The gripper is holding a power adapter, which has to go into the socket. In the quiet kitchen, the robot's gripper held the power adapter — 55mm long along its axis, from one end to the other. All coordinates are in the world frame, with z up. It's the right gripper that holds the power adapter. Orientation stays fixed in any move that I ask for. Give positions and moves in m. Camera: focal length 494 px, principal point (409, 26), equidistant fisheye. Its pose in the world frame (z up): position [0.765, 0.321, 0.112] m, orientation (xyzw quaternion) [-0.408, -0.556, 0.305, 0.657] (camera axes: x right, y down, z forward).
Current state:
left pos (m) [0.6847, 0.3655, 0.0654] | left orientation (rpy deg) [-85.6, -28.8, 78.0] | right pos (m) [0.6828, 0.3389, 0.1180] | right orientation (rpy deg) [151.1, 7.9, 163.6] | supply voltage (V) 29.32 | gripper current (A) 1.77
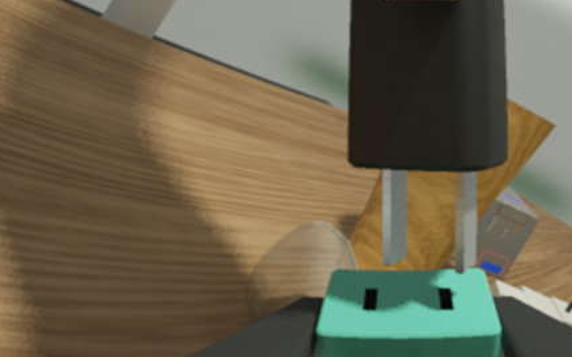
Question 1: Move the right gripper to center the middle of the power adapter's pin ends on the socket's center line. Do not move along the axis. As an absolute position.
[0.6833, 0.3357, 0.1162]
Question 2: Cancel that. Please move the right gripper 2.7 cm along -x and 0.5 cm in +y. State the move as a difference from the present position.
[-0.0270, 0.0050, 0.0000]
